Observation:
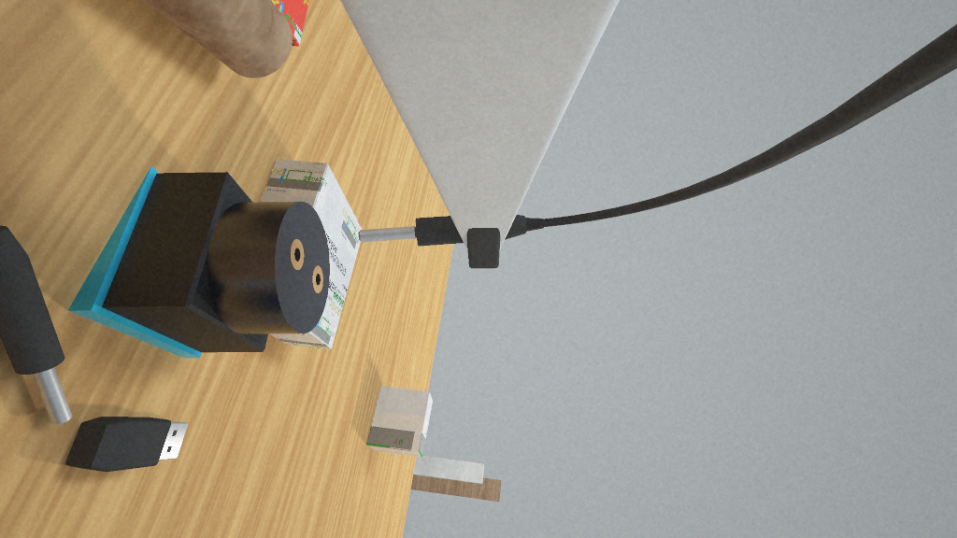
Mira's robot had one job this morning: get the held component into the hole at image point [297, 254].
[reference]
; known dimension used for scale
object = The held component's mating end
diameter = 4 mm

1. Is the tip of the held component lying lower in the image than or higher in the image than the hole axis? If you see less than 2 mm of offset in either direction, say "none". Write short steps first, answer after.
Leading end at (359, 236), hole at (297, 254)
Gap along the axis ≈ 22.1 mm
Pushed straight in, it lands at (289, 237)
Its miss has a component of 17.6 px up in the image
Scale that way ≈ 3.12 px/mm
Offset = 17.6 / 3.12 = 5.6 mm
So: higher
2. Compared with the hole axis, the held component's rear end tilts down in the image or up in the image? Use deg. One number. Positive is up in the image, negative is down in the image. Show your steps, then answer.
Leading end at (359, 236)
50 mm back along its center line: (517, 225)
If it were straight, that would be at (519, 234)
The difference has a component of 9.4 px up in the image
At about 3.17 px/mm, that's 9.4 / 3.17 = 3.0 mm
Its rear end leans asin(3.0 / 50) = 3° that way, so its leading end points down in the image
So: +3
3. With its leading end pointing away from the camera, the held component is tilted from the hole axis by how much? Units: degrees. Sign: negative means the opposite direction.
-5
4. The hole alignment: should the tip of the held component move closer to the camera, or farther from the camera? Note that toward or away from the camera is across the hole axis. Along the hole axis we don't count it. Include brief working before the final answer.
Leading end at (359, 236), hole at (297, 254)
Gap along the axis ≈ 22.1 mm
Pushed straight in, it lands at (289, 237)
Its miss has a component of 7.4 px closer to the camera
Scale that way ≈ 1.37 px/mm
Offset = 7.4 / 1.37 = 5.4 mm
So: farther
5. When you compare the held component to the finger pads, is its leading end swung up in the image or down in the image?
down
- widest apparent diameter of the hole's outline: 13 px
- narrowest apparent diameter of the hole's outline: 6 px
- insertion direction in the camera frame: [-1.00, 0.01, 0.01]
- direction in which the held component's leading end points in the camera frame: [-0.99, 0.08, -0.07]
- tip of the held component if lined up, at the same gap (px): (364, 253)
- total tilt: 6 degrees
